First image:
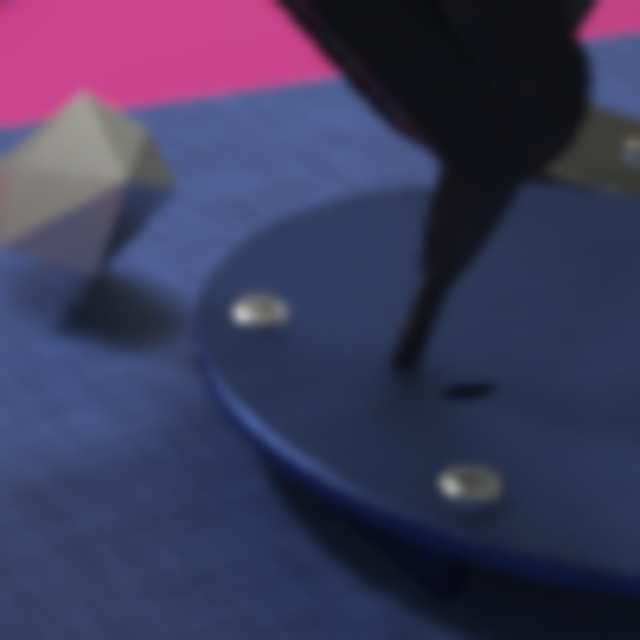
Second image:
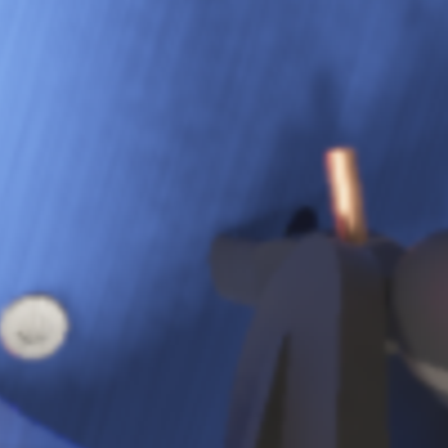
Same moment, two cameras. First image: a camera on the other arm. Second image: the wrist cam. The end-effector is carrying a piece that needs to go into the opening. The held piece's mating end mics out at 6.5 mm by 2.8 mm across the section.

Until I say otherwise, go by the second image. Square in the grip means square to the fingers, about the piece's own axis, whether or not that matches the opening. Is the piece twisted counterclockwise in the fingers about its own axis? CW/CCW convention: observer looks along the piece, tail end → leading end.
Yes
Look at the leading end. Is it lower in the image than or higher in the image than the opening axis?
Lower
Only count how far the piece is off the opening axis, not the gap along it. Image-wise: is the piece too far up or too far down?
Too far down
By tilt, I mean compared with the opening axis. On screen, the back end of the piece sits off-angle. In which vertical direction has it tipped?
Up
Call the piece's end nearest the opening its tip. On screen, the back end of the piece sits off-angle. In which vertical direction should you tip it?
Down
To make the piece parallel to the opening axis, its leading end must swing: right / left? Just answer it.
Right
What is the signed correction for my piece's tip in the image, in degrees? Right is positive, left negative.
9.9°
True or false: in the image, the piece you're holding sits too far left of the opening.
True
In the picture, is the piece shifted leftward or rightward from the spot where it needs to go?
It's shifted leftward.
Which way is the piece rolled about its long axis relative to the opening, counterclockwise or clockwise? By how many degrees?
Counterclockwise, 23.1°
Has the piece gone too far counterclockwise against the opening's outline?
Yes
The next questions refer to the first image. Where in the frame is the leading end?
(403, 363)
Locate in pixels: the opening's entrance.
(468, 390)
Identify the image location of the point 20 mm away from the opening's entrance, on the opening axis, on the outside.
(492, 228)
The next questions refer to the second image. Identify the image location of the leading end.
(222, 266)
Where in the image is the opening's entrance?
(300, 241)
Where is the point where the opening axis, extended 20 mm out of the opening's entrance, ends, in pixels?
(357, 298)
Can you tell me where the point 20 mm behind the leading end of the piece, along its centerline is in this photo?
(307, 285)
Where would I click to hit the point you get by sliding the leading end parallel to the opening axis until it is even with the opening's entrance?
(221, 264)
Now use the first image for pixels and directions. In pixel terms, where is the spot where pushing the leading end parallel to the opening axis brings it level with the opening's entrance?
(403, 368)
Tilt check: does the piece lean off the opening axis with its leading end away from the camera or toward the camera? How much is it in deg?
Toward, 2.6°
